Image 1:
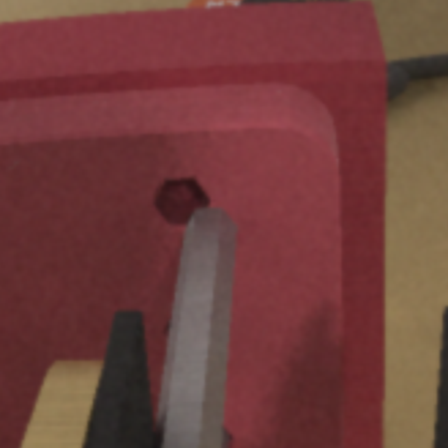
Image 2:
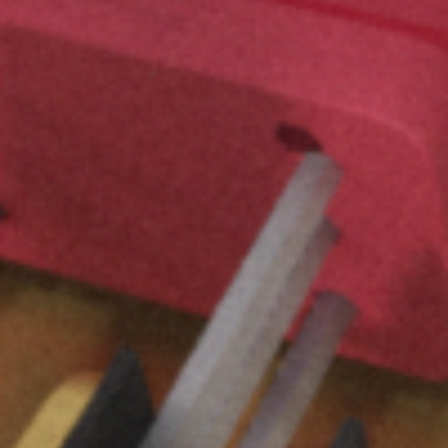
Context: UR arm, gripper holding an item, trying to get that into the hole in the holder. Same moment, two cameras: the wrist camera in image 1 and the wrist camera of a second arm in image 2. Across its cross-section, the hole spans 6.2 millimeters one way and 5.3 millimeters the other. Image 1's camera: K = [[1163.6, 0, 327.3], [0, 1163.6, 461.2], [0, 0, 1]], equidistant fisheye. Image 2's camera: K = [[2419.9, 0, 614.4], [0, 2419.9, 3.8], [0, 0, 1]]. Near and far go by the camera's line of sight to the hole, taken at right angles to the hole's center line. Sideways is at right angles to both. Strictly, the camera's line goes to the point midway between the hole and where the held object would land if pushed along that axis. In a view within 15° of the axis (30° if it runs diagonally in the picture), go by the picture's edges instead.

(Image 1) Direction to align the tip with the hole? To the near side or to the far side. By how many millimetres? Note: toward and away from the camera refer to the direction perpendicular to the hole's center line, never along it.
2 mm to the near side
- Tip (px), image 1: (211, 226)
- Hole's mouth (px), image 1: (181, 204)
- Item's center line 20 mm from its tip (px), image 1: (199, 327)
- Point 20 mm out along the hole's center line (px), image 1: (165, 303)
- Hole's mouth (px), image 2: (297, 143)
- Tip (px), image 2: (324, 165)
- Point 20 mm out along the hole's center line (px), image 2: (217, 283)
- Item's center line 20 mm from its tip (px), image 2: (245, 306)
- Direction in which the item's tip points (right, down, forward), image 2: [0.34, -0.71, 0.62]
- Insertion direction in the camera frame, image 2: [0.34, -0.71, 0.62]
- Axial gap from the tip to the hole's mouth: 0 mm
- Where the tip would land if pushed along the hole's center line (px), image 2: (324, 164)
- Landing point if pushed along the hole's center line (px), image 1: (211, 226)
